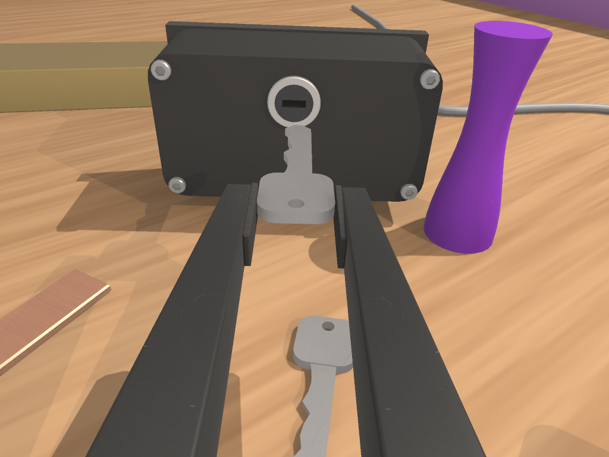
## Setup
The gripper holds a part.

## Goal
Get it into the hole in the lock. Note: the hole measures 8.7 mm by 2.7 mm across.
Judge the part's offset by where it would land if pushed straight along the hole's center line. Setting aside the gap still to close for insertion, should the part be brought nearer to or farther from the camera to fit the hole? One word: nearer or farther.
farther
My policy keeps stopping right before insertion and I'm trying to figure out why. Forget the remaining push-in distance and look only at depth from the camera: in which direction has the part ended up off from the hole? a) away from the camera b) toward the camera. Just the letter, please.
b
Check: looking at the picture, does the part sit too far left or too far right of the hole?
Too far right
